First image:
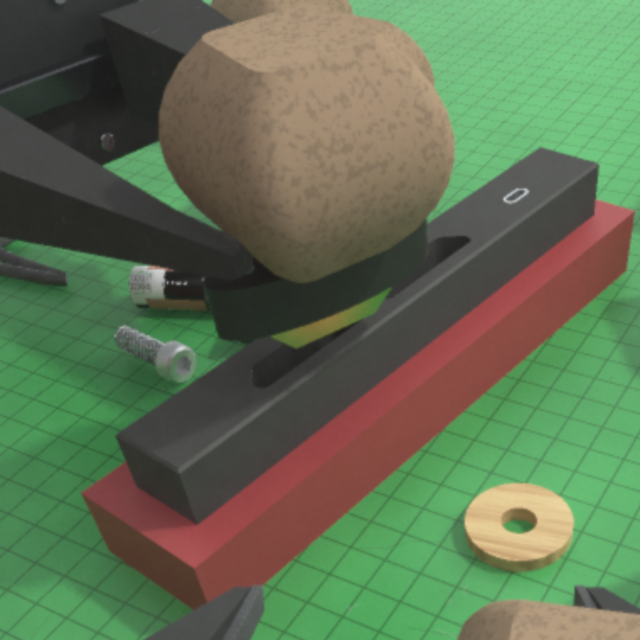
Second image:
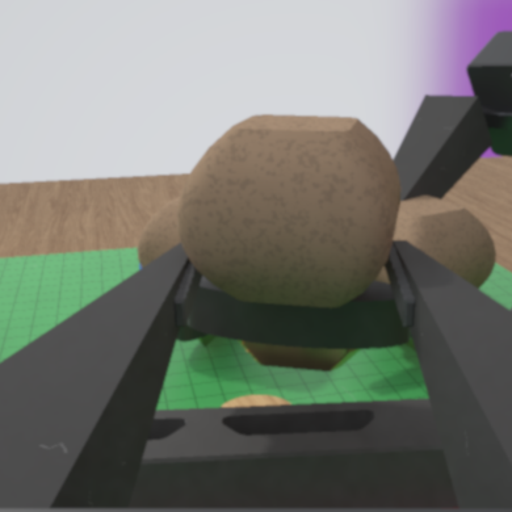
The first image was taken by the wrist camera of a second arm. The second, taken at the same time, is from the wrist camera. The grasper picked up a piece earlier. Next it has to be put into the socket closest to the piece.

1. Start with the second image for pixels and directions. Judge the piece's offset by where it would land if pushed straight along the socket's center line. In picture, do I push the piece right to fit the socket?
Yes
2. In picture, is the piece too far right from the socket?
No
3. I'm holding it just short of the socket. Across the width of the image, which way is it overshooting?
To the left.
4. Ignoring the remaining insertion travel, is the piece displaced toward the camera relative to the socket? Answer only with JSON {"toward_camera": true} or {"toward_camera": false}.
{"toward_camera": false}
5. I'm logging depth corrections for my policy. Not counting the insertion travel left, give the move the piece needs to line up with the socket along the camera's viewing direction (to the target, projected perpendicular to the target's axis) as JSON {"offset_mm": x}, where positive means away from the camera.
{"offset_mm": -11.8}
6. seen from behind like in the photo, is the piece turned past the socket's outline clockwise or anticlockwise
clockwise
